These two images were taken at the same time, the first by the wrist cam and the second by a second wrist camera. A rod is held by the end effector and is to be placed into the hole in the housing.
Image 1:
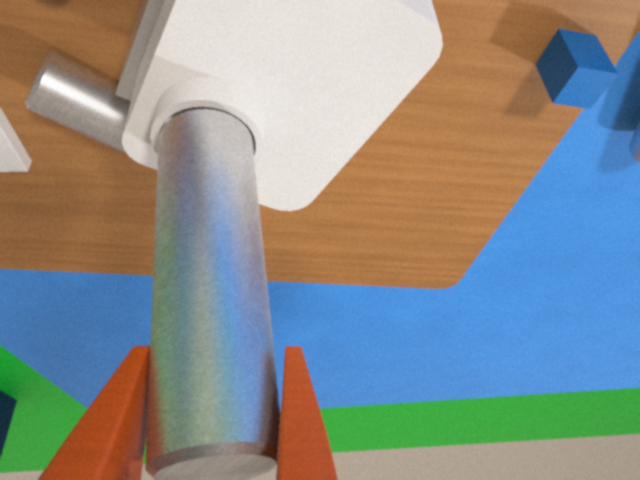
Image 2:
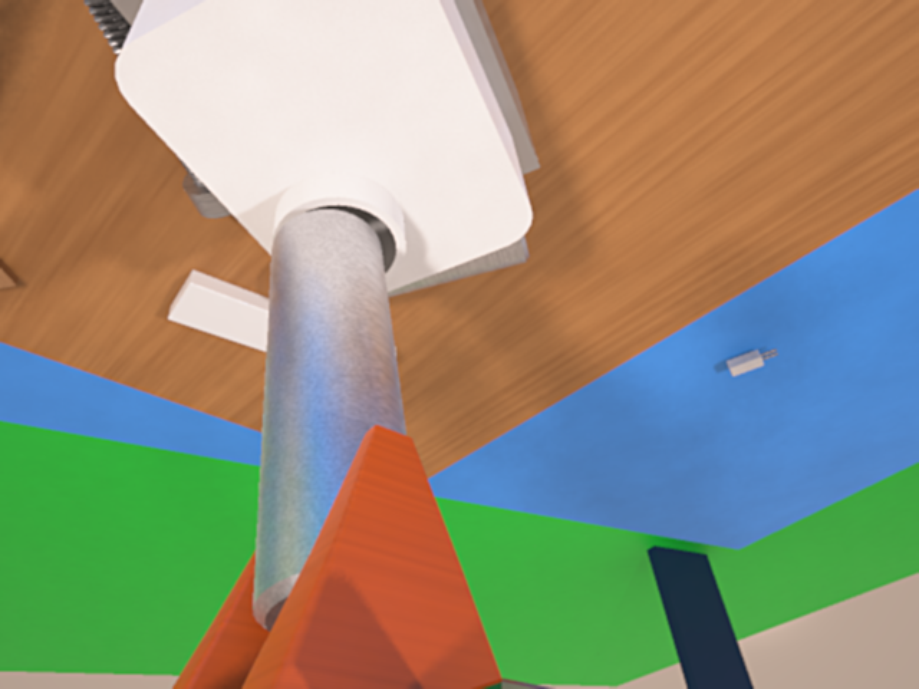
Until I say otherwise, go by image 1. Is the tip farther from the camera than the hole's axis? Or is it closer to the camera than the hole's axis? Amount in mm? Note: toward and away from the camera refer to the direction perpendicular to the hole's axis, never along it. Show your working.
Image 1: tip at [206, 141], hole at [208, 144]
Image 2: tip at [327, 250], hole at [340, 249]
Let g be the gap along the axis, d the offset away from image 1's camera, and s the offset to the right in image 1
s ≈ -0.8 mm
In image 1 it looks -0.9 mm out along the axis: 0.7 g + 0.71 d = -0.9
In image 2 it looks -3.6 mm across the axis (right is positive): 0.75 d + 0.66 s = -3.6
Solving: g = 2.9 mm, d = -4.1 mm
Answer: closer, 4.1 mm

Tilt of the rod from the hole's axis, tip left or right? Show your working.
Tip at [206, 141]
50 mm back along its center line: [210, 265]
If it were straight, that would be at [192, 266]
The difference has a component of 17.8 px right
At about 3.62 px/mm, that's 17.8 / 3.62 = 4.9 mm
Its back end leans asin(4.9 / 50) = 6° that way, so its tip points left
Answer: left

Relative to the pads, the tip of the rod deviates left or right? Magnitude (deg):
left, 8°
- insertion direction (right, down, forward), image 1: [-0.04, -0.82, 0.57]
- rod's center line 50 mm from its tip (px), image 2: [333, 381]
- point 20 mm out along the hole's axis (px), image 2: [339, 299]
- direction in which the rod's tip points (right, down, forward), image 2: [-0.16, -0.71, 0.68]
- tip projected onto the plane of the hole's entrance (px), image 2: [327, 243]
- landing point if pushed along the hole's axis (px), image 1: [206, 135]

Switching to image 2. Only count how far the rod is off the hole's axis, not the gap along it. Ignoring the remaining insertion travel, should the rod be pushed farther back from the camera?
Yes.

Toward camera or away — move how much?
2.1 mm away from the camera.

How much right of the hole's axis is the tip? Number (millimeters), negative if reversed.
-3.6
